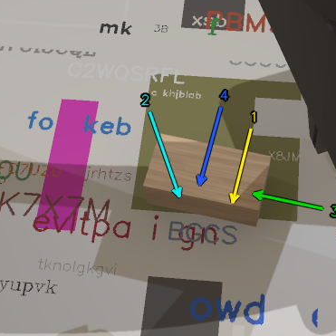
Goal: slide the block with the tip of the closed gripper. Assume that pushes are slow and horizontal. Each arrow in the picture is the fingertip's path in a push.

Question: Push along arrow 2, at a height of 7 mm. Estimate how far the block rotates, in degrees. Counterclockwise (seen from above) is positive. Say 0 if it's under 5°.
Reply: 47
